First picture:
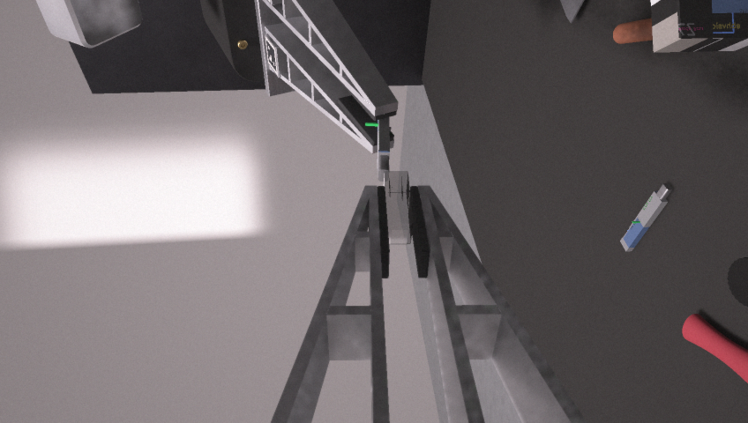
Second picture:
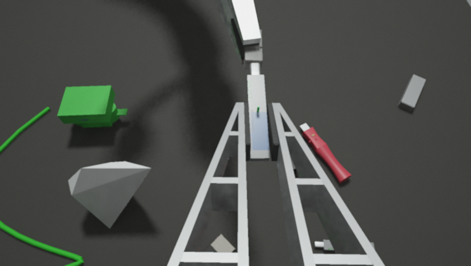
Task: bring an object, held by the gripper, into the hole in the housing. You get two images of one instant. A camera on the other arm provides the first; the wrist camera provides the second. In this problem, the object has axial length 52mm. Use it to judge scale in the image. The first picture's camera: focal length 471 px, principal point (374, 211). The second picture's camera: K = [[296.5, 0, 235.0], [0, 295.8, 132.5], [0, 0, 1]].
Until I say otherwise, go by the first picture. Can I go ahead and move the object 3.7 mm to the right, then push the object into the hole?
No. Roll the object 2° clockwise, as seen from its back end. Then make that move, and push it straight in.

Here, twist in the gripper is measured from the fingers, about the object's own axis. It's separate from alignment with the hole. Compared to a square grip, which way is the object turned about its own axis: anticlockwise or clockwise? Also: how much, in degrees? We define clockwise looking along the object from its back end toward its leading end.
0°

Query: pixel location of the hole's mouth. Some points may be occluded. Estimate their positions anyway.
(395, 180)

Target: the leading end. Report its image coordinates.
(383, 175)

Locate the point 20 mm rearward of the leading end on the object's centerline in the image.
(383, 139)

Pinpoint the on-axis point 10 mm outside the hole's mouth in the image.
(393, 160)

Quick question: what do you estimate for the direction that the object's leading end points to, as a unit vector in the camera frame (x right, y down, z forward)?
[-0.01, 0.70, -0.72]

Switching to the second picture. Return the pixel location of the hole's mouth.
(253, 65)

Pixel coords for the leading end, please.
(254, 65)

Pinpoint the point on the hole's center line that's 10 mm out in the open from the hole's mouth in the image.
(253, 80)

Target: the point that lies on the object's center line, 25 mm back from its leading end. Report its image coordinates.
(257, 106)

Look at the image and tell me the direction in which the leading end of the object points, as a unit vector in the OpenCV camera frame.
[-0.02, -0.90, 0.43]

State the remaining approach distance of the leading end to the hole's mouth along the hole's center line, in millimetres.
2.9 mm

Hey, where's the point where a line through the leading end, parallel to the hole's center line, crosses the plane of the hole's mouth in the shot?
(254, 60)

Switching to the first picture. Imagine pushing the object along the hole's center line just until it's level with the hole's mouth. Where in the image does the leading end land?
(383, 181)

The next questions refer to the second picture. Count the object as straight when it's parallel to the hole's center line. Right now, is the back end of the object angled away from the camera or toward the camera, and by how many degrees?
Away from the camera, 2 degrees

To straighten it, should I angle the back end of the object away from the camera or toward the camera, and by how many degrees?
Toward the camera, 2 degrees

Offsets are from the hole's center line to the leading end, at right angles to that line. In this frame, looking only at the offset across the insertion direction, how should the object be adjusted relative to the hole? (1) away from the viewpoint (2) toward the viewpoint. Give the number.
1

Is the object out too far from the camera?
No
